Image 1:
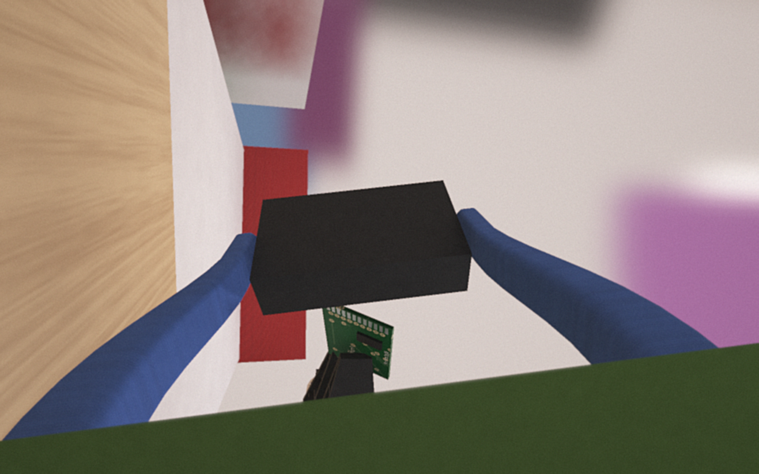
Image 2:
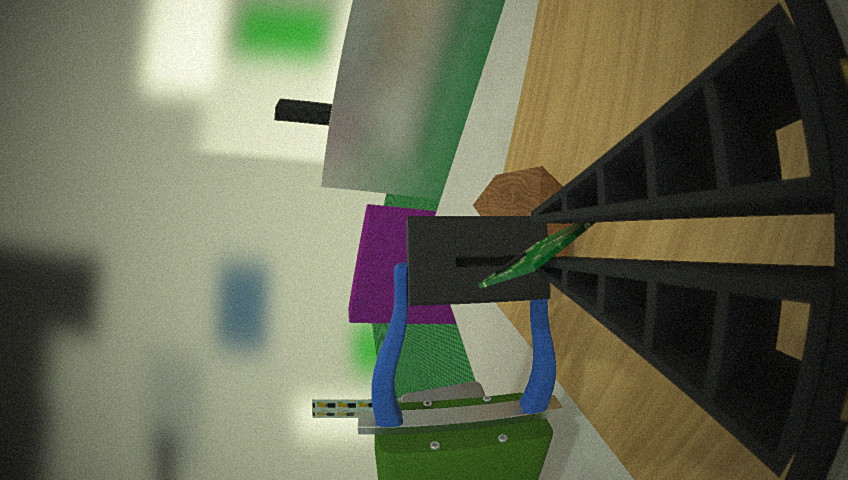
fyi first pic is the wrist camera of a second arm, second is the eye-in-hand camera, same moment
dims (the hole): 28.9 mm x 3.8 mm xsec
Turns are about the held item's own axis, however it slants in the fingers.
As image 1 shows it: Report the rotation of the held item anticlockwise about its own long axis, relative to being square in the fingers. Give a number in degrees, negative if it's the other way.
-31.0

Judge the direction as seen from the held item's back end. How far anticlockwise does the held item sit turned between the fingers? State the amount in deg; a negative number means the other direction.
31.0

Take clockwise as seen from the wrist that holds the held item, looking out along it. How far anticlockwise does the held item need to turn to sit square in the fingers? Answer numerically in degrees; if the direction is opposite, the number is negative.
-31.0

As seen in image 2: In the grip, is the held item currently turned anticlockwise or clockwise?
anticlockwise
